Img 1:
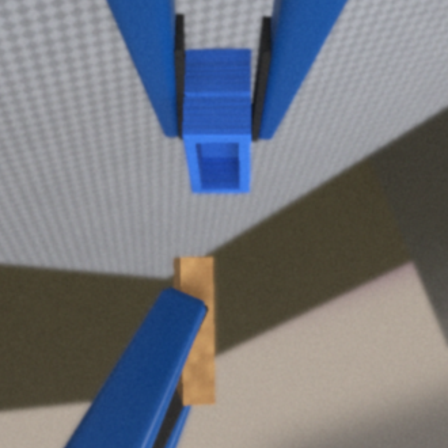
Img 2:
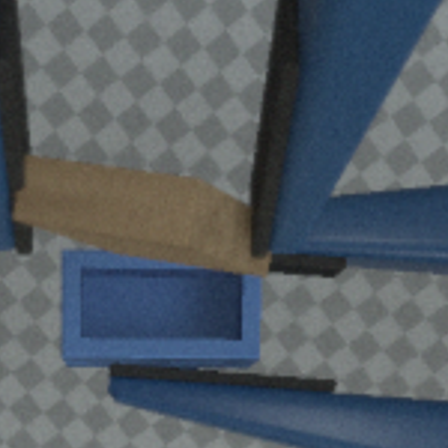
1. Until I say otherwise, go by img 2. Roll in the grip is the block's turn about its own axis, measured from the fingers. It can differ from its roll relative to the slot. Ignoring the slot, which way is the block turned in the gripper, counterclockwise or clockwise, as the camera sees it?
It's turned clockwise in the gripper.
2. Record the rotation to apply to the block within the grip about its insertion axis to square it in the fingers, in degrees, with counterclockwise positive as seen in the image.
+10°
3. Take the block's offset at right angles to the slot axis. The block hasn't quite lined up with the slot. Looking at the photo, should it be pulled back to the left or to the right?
It should be pulled back to the left.
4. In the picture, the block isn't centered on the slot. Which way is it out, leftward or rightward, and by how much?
Rightward, 4 mm
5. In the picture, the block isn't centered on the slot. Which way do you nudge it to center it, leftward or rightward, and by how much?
Leftward, 4 mm
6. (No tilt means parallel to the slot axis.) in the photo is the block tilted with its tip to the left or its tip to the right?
right
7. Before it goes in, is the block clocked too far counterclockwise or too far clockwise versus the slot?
clockwise
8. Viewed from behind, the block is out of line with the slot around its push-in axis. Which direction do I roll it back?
Counterclockwise
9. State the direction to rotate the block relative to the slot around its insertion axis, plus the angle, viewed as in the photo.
counterclockwise, 10°
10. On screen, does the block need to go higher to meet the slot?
No
